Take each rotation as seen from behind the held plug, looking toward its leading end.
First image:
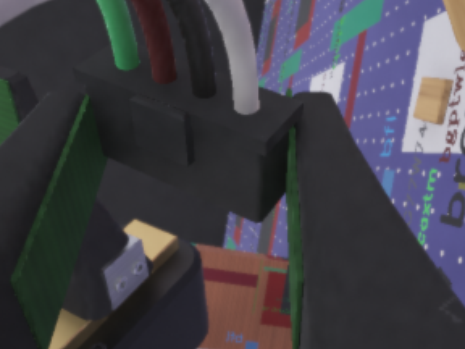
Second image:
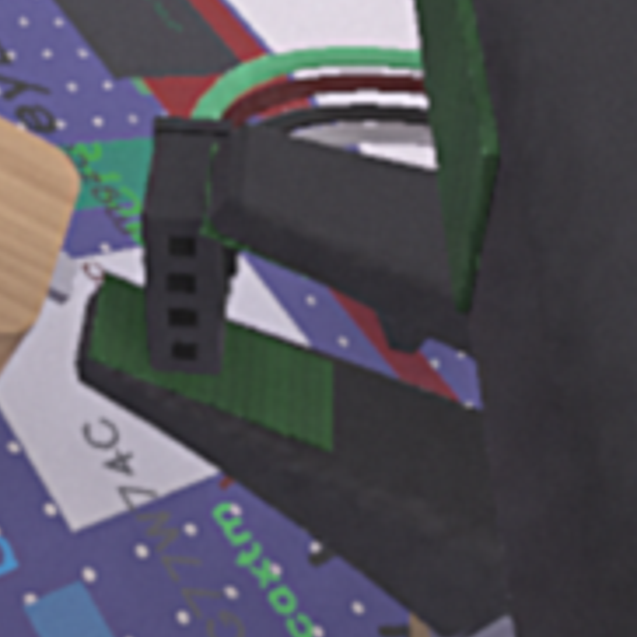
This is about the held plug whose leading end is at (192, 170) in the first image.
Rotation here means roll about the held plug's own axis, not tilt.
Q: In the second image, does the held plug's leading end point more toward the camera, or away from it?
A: toward
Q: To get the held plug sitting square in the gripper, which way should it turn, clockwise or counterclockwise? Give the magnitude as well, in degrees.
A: counterclockwise, 30.5°
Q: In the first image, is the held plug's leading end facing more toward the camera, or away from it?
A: away
